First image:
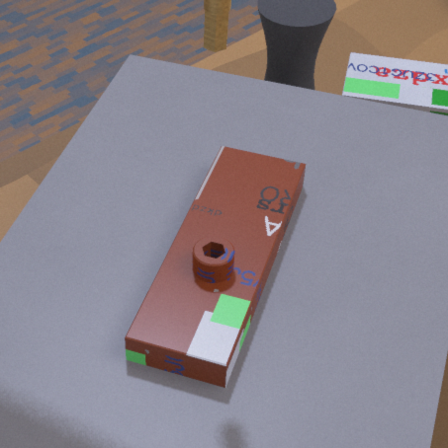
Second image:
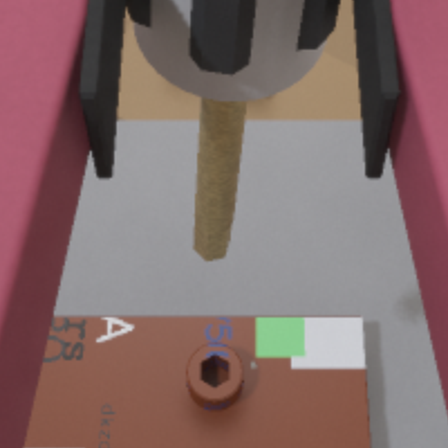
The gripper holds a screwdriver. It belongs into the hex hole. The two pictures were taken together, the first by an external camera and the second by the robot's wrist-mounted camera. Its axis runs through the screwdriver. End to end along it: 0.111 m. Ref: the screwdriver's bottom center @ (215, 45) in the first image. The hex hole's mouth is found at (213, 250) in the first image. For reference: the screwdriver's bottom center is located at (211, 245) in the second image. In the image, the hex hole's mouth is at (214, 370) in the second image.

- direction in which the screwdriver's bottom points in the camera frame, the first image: [0.00, 0.67, 0.75]
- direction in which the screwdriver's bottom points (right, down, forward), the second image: [-0.06, 0.64, 0.77]
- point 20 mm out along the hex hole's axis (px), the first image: (215, 195)
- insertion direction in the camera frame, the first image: [0.01, 0.71, 0.70]
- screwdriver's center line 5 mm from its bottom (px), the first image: (216, 26)
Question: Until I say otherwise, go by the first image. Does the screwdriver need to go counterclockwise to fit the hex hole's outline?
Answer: Yes
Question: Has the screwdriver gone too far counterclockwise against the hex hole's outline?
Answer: No
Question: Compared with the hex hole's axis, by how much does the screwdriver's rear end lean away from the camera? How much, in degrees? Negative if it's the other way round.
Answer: -3.7
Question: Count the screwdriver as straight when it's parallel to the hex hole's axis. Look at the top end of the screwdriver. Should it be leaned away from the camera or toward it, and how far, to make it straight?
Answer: Away from the camera, 3.7 degrees
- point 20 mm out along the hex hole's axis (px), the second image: (213, 336)
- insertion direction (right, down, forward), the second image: [0.00, 0.61, 0.79]
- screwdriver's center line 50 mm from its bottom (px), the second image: (227, 62)
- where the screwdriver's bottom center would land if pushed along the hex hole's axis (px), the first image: (208, 250)
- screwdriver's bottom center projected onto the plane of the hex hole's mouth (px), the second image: (217, 377)
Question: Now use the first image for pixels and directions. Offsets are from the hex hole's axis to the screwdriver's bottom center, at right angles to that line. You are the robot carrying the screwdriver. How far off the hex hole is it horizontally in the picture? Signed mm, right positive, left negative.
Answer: -1.3 mm
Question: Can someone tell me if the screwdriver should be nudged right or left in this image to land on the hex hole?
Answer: It should be nudged right.
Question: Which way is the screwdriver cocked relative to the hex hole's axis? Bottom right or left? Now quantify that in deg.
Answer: left, 1.1 degrees
